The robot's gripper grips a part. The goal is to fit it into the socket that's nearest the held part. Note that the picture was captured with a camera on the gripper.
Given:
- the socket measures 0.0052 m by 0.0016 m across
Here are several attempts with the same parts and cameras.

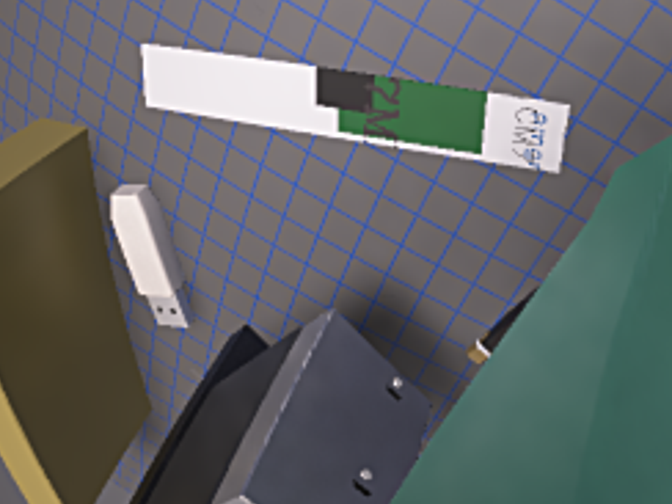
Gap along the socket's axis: 25.1 mm

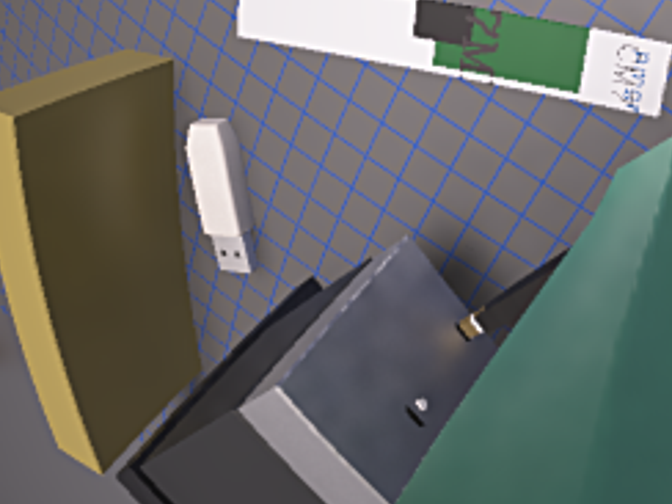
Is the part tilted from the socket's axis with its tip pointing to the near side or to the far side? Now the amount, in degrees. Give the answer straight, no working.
0 deg
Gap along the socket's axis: 0.9 mm

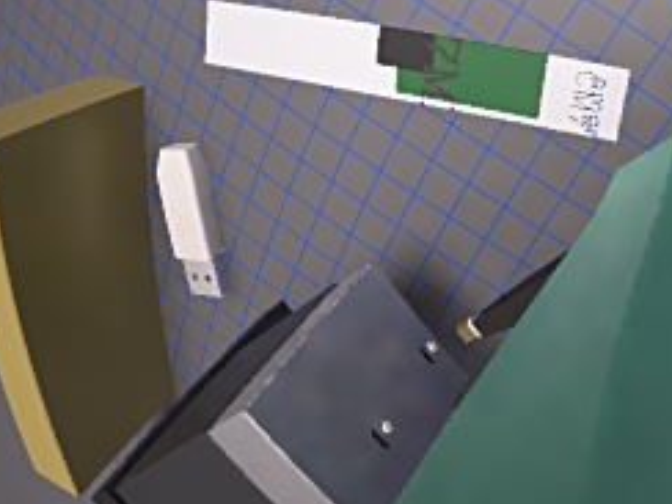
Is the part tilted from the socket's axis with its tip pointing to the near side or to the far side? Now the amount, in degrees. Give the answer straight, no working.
0 deg
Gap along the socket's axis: 10.3 mm

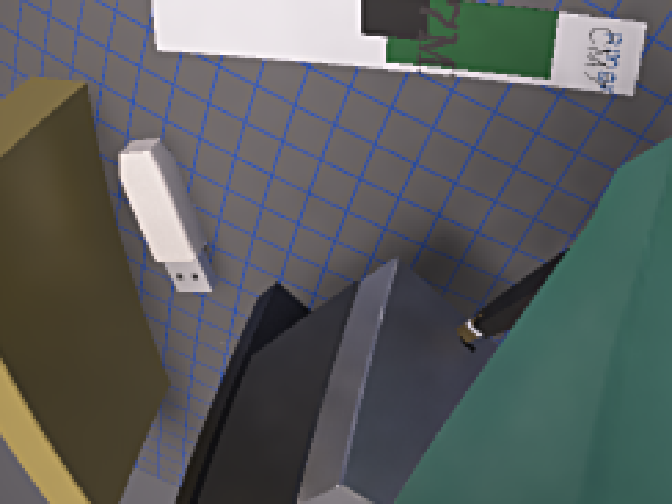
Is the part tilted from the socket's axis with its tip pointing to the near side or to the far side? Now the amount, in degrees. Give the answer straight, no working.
0 deg
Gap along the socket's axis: 0.8 mm

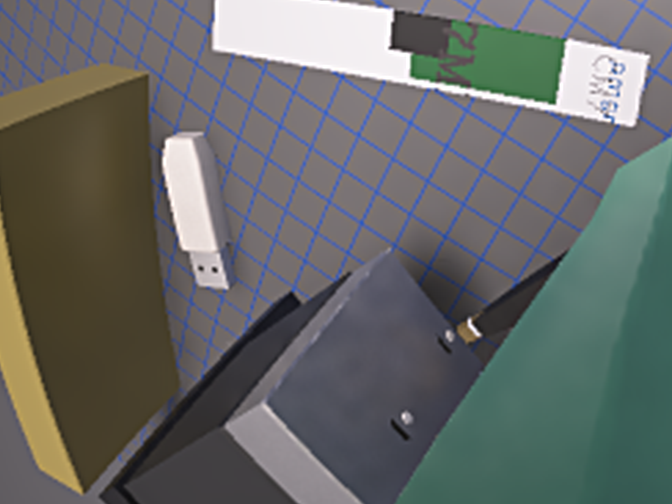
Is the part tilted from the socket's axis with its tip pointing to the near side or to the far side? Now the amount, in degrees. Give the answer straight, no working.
0 deg
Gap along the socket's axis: 5.0 mm

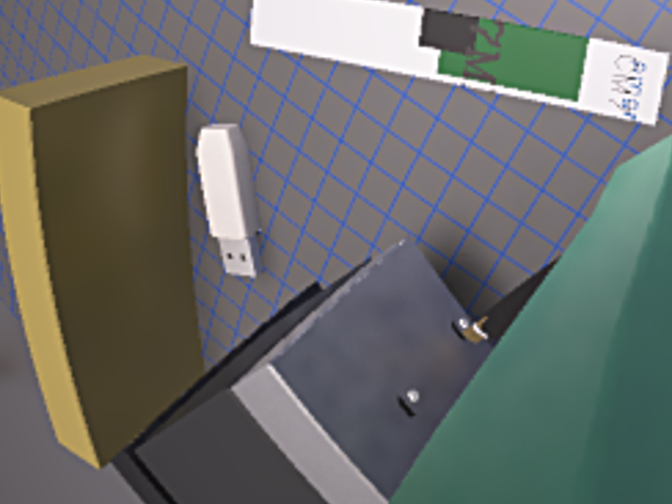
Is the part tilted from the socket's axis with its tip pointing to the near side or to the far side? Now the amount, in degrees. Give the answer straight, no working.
0 deg
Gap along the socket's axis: 2.7 mm

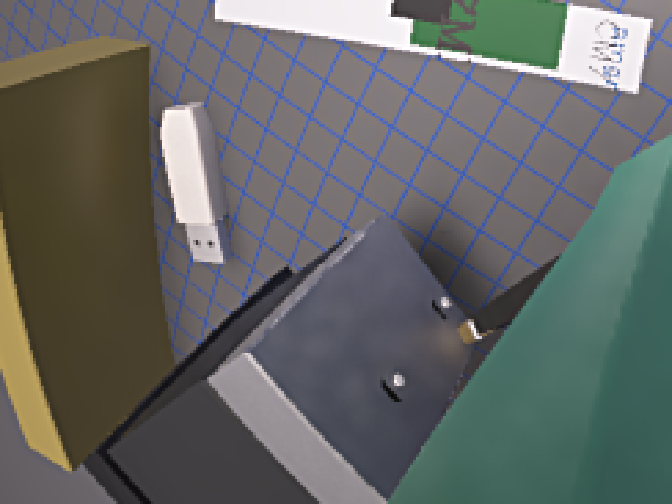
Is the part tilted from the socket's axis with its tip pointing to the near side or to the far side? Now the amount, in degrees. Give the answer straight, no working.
0 deg
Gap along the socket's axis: 0.6 mm

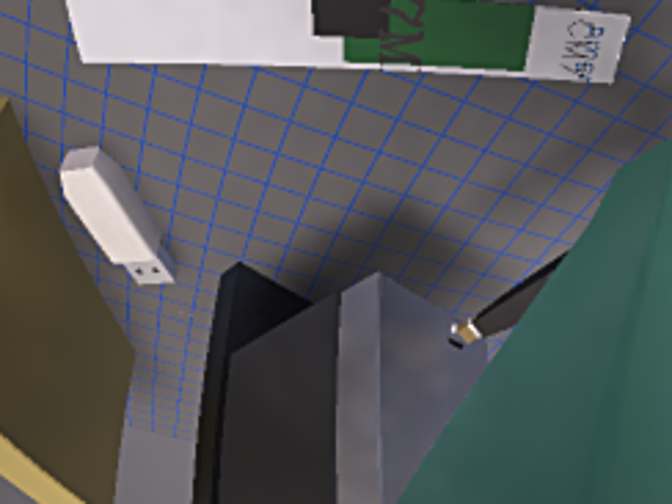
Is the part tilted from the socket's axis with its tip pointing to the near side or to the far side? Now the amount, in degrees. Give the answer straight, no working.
1 deg to the near side
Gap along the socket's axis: 4.1 mm
